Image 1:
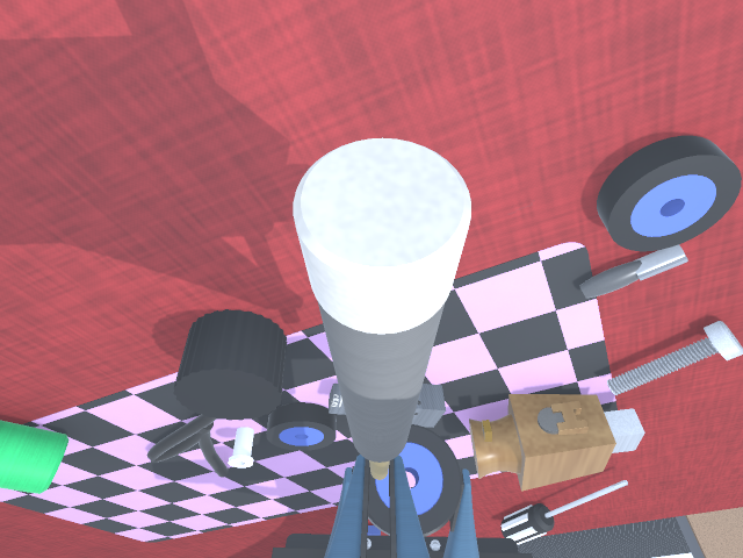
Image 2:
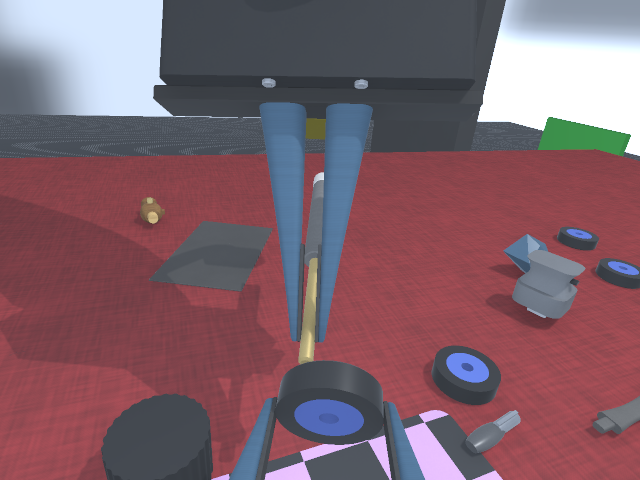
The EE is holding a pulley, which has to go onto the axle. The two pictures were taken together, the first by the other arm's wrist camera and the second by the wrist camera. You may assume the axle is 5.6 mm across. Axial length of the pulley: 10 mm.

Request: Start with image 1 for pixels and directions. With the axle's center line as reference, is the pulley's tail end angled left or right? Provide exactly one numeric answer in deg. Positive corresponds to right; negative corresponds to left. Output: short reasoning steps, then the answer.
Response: Leading end at (409, 477)
10 mm back along its center line: (406, 481)
If it were straight, that would be at (407, 481)
The difference has a component of 1.4 px left
At about 2.87 px/mm, that's 1.4 / 2.87 = 0.5 mm
Its tail end leans asin(0.5 / 10) = 3° that way, so its leading end points right
=> -3
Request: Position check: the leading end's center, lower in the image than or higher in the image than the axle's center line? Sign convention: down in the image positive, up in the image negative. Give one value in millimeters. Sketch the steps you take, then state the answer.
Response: Leading end at (409, 477), axle at (379, 470)
Gap along the axis ≈ 10.5 mm
Pushed straight on, it lands at (411, 473)
Its miss has a component of 2.9 px down in the image
Scale that way ≈ 3.46 px/mm
Offset = 2.9 / 3.46 = 0.8 mm
=> 0.8
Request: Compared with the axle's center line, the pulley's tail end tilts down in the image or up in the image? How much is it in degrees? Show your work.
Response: Leading end at (409, 477)
10 mm back along its center line: (406, 481)
If it were straight, that would be at (407, 481)
The difference has a component of 0.2 px down in the image
At about 3.11 px/mm, that's 0.2 / 3.11 = 0.1 mm
Its tail end leans asin(0.1 / 10) = 1° that way, so its leading end points up in the image
=> down, 1 degree
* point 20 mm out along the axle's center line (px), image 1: (379, 478)
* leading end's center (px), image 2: (331, 389)
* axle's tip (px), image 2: (305, 363)
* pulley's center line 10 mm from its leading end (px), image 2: (328, 417)
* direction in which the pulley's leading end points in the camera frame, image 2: [0.10, -0.61, 0.78]
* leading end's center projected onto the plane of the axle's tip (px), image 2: (332, 363)
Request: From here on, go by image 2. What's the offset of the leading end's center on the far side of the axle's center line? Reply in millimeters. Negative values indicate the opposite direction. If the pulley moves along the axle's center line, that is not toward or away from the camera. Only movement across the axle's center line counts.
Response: -1.1
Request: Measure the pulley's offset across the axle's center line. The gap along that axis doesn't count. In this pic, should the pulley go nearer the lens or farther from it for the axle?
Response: Farther
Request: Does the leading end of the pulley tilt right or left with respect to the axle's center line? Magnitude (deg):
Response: right, 3 degrees
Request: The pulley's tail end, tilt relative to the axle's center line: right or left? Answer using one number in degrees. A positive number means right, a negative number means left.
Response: -3
